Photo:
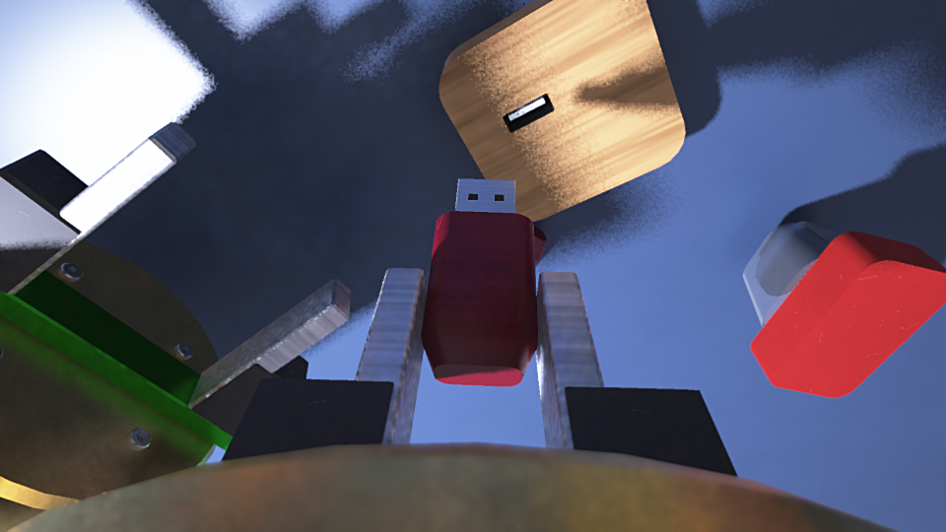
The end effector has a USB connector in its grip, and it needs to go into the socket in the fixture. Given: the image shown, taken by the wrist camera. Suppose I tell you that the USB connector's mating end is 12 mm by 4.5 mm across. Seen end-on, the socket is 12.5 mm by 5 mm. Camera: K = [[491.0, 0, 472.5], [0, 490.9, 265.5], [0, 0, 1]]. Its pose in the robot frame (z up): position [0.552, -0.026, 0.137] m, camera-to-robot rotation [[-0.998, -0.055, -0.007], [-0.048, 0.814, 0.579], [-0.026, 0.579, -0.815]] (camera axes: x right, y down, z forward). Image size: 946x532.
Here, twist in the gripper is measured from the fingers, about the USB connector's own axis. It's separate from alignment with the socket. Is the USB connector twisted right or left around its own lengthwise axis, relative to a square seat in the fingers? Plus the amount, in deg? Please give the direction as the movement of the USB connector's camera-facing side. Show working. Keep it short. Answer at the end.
Across its tip, its midline runs from [458, 186] to [515, 187]
Square in the fingers, that would run from [458, 185] to [515, 187]
So it's rolled about 0°
Final answer: 0°

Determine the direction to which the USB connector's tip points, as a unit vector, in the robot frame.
[-0.01, -0.26, -0.97]

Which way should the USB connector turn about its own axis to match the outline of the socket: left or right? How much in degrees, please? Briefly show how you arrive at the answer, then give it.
Across its tip, its midline runs from [458, 186] to [515, 187]
Matched to the socket, that would run from [462, 196] to [512, 176]
So it's rolled about 29° right
Final answer: 29° left

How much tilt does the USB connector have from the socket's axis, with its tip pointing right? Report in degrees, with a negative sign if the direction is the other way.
3

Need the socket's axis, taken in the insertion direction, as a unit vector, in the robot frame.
[0.00, 0.00, -1.00]

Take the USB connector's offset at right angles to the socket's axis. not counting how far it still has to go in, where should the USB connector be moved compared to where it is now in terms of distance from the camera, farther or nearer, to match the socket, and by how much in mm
nearer, 4.7 mm

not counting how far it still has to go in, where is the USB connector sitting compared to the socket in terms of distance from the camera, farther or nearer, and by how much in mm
farther, 4.7 mm

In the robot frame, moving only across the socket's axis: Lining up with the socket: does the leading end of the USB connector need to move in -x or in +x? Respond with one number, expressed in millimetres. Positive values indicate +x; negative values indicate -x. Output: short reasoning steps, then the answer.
Move right ≈ 11.0 mm, along [-0.98, -0.18, 0.00]
Move away from the camera ≈ -4.7 mm, along [-0.18, 0.98, 0.00]
x: 11.0 × -0.98 + -4.7 × -0.18 = -9.9 mm
Final answer: -9.9

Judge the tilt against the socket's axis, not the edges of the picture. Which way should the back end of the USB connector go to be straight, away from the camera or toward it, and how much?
Toward the camera, 15 degrees.

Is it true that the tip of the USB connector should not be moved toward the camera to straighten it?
Yes

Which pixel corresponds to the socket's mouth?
[528, 113]

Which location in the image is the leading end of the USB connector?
[486, 186]

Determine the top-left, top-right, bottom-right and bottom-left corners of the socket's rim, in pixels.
[501, 116], [547, 92], [555, 110], [510, 133]

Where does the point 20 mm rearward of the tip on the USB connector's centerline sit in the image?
[483, 258]

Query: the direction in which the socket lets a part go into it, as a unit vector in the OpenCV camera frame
[0.03, -0.58, 0.81]

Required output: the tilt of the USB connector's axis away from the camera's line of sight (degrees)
41

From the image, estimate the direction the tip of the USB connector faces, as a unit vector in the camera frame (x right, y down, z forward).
[0.05, -0.77, 0.64]

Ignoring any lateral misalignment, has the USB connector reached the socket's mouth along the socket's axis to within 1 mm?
no

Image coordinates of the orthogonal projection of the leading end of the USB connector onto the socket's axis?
[537, 160]

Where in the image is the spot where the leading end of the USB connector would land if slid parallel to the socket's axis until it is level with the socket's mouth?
[487, 136]

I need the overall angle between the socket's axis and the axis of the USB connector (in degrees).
15
